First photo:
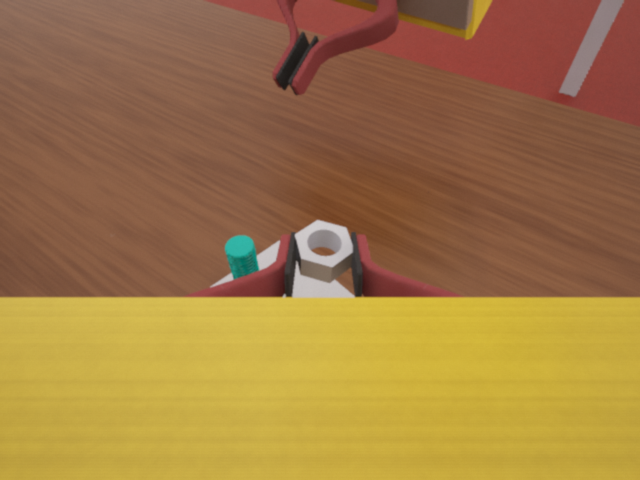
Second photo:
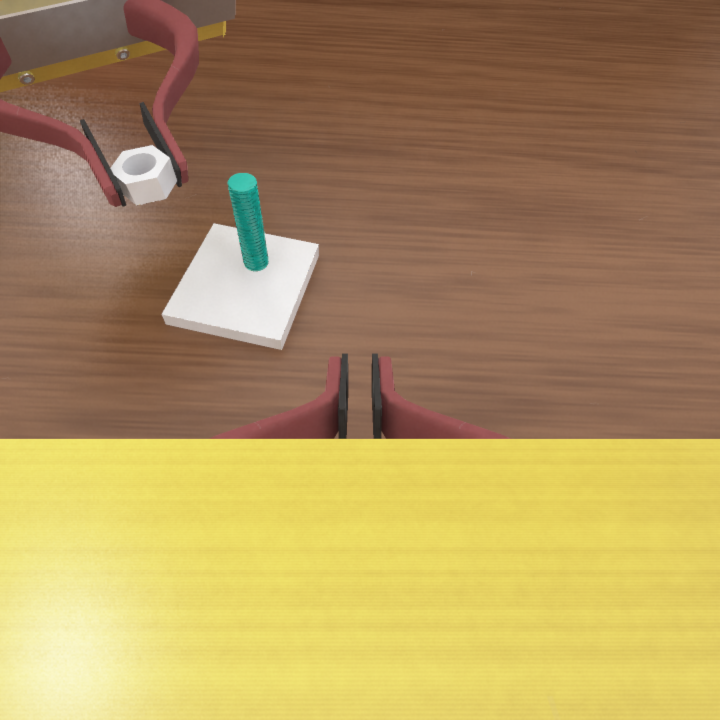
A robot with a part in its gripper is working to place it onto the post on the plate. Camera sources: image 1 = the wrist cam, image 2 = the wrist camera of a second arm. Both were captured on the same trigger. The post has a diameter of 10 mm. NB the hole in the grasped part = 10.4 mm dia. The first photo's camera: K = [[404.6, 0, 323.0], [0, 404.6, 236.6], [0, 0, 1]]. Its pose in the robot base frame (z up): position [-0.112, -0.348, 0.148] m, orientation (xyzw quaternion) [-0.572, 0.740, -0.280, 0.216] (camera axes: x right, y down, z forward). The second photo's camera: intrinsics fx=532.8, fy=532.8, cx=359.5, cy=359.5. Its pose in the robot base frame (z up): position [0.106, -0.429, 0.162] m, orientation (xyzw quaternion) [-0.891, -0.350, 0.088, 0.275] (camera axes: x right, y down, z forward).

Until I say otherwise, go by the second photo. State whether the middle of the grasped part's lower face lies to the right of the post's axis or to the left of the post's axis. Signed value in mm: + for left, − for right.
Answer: 29.0

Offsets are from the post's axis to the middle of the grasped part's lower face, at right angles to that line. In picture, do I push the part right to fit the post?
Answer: Yes

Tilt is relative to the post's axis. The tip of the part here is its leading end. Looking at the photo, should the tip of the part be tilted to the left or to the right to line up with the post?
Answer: To the left.

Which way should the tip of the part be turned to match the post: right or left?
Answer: Left
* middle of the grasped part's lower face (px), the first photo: [322, 259]
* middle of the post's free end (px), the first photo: [239, 245]
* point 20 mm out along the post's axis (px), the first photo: [228, 201]
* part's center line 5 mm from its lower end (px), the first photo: [323, 249]
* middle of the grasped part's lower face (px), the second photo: [149, 186]
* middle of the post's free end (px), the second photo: [241, 181]
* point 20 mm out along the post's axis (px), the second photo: [232, 126]
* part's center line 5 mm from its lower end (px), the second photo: [143, 173]
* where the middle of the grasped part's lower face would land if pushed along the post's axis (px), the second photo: [152, 194]
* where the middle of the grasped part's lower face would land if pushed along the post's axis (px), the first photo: [322, 266]

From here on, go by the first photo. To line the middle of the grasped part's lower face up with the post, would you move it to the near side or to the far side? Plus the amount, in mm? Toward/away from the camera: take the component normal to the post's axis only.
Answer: far side, 13.2 mm

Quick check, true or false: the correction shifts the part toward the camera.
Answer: False

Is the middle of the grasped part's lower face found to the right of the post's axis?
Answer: yes
